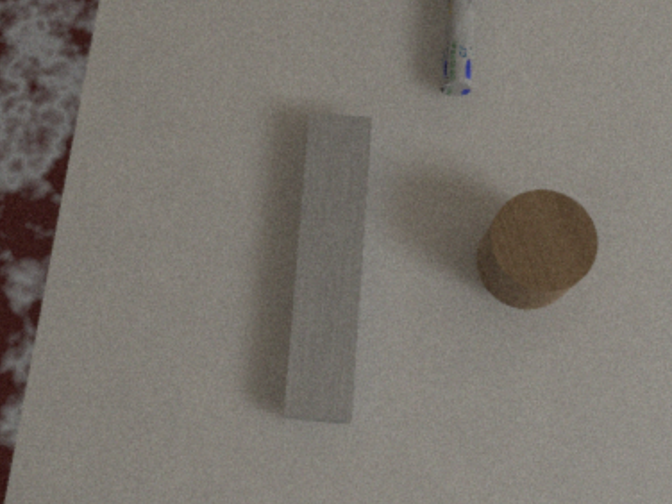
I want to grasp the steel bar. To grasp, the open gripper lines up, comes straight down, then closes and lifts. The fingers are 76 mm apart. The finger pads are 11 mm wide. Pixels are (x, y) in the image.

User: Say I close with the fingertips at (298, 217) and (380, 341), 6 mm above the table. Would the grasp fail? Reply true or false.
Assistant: true
